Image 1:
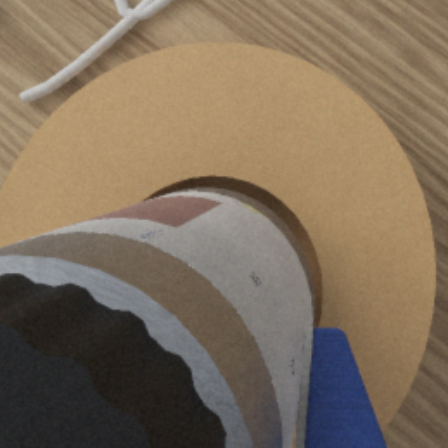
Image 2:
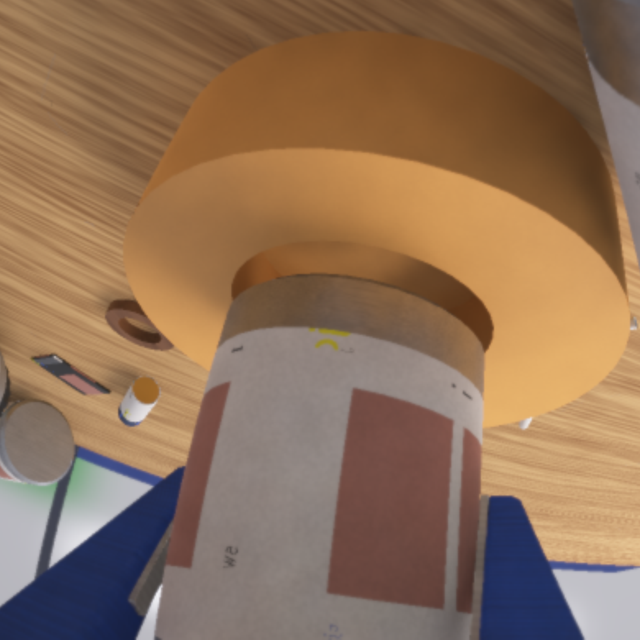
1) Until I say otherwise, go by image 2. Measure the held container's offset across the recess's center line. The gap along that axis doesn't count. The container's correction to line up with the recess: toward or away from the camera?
Away
